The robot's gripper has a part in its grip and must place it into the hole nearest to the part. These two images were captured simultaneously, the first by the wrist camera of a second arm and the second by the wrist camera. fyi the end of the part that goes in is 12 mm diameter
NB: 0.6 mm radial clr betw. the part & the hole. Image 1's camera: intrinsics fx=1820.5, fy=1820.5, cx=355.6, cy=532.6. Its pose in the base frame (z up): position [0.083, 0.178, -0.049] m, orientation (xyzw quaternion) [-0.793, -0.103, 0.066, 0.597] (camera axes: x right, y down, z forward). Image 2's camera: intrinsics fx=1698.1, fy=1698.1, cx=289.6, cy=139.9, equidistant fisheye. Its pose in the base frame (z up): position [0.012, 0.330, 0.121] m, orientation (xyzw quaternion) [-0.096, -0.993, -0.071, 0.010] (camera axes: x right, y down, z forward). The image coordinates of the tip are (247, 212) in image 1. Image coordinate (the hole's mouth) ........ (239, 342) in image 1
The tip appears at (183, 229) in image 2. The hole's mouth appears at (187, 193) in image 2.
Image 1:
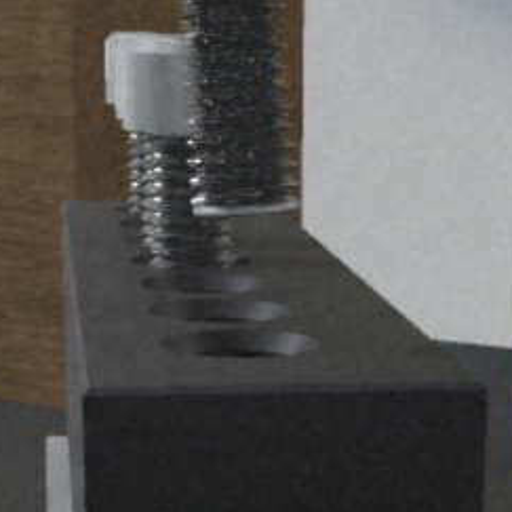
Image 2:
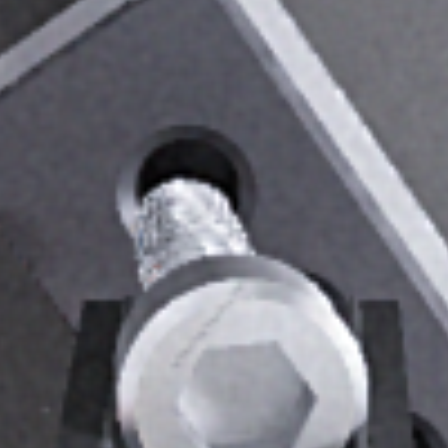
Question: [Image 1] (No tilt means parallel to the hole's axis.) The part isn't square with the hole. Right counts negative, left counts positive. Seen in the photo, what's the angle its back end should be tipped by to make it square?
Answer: -5°
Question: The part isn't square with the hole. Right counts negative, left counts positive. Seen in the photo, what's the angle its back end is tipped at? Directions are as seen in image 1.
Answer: 5°
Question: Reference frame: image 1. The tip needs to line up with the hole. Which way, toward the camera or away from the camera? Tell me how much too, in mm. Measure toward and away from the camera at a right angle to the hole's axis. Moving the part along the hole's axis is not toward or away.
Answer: Toward, 1.6 mm
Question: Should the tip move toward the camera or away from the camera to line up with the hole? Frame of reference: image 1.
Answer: Toward
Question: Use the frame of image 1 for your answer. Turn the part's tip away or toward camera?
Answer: away
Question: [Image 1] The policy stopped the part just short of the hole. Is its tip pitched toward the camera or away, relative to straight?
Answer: Its tip is pitched toward the camera.
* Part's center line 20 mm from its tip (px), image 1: (231, 18)
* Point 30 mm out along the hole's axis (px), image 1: (239, 55)
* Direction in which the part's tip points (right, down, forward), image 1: [0.07, 0.97, 0.25]
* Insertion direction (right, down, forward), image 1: [-0.02, 0.96, 0.28]
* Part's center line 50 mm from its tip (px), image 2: (219, 333)
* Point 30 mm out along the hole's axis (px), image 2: (179, 242)
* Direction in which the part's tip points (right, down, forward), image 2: [-0.12, -0.13, 0.98]
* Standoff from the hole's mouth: 13.8 mm
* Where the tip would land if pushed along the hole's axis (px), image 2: (186, 208)
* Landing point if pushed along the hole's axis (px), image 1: (247, 340)
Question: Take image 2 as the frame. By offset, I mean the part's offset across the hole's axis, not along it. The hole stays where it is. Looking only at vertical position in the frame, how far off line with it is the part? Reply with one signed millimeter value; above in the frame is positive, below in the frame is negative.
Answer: -1.8 mm
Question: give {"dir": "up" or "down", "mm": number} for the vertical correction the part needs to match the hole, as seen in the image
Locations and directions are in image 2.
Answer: {"dir": "up", "mm": 1.8}
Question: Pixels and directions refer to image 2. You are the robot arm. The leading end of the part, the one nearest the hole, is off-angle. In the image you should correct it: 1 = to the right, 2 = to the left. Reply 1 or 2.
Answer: 1
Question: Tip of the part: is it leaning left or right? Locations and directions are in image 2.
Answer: Left.
